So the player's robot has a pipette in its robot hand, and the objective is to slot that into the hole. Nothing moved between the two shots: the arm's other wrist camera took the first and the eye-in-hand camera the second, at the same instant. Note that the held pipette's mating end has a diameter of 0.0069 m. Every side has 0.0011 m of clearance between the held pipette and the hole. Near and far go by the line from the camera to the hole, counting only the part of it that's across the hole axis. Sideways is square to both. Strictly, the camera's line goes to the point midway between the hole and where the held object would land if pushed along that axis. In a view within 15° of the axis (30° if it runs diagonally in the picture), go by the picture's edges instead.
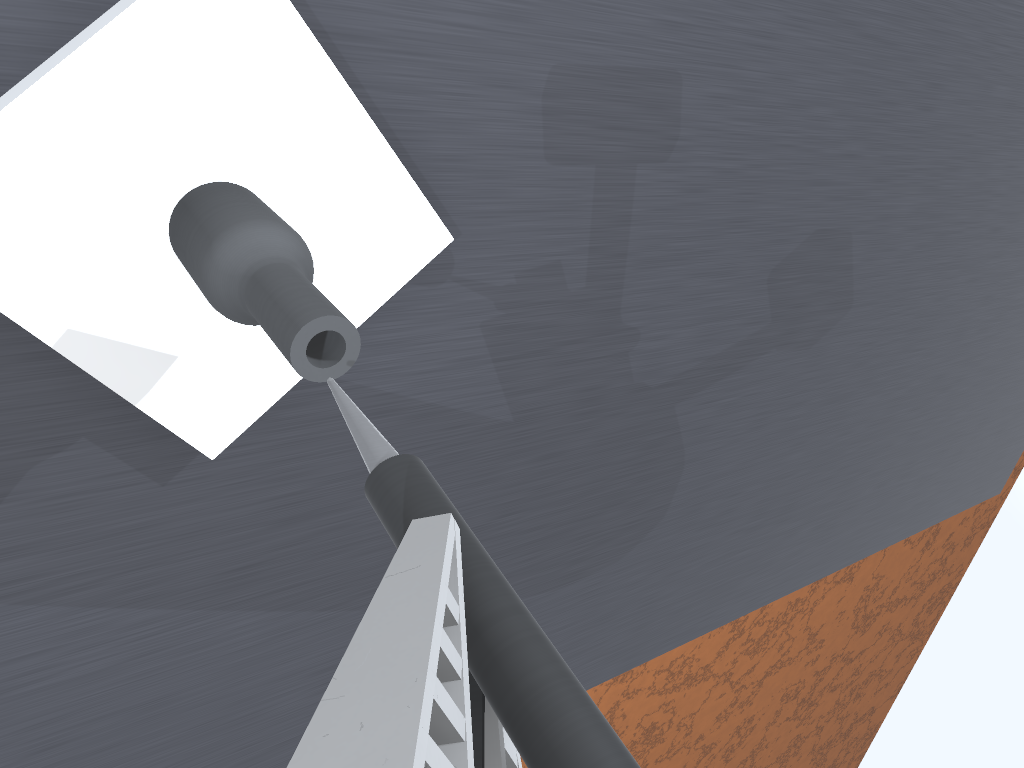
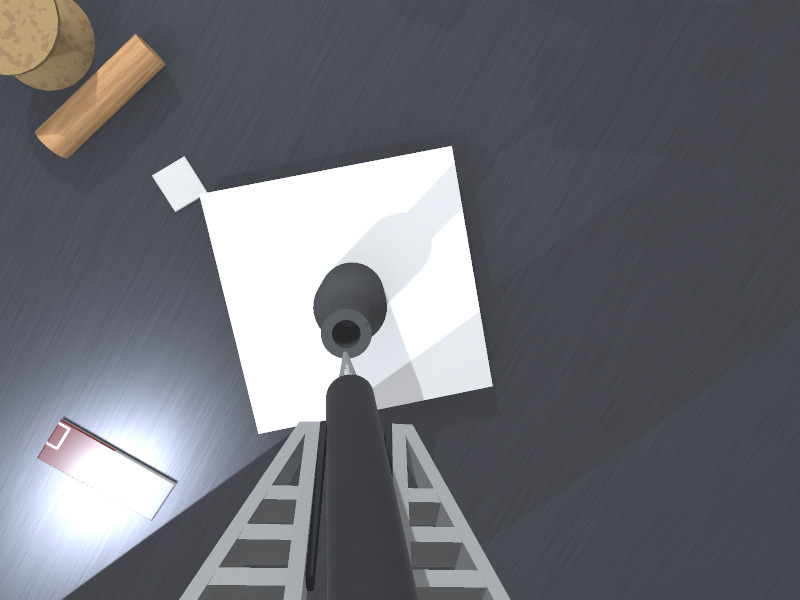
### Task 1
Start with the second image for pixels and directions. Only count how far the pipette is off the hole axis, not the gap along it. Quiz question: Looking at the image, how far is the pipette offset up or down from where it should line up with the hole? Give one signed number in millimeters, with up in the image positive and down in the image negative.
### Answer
-3.7 mm
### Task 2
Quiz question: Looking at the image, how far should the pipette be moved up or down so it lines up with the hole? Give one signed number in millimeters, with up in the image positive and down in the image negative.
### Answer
+3.7 mm
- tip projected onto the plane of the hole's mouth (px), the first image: x=312, y=358
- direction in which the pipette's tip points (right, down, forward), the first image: [-0.51, -0.54, 0.67]
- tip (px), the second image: x=345, y=353
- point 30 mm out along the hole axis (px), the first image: x=384, y=415
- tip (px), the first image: x=329, y=380
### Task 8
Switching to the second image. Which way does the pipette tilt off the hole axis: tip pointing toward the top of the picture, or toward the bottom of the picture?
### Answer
up
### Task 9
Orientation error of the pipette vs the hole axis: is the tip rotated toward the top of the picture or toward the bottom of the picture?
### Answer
up
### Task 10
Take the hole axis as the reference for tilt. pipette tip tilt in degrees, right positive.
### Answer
-3.8
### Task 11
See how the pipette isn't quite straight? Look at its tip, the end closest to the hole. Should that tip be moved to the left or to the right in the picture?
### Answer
Right
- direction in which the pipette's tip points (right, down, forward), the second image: [-0.13, -0.22, 0.97]
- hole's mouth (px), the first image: x=326, y=349
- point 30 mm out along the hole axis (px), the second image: x=342, y=358
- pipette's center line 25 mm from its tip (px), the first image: x=376, y=451
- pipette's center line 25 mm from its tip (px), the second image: x=348, y=383
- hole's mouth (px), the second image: x=346, y=334
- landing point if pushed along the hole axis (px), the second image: x=346, y=345
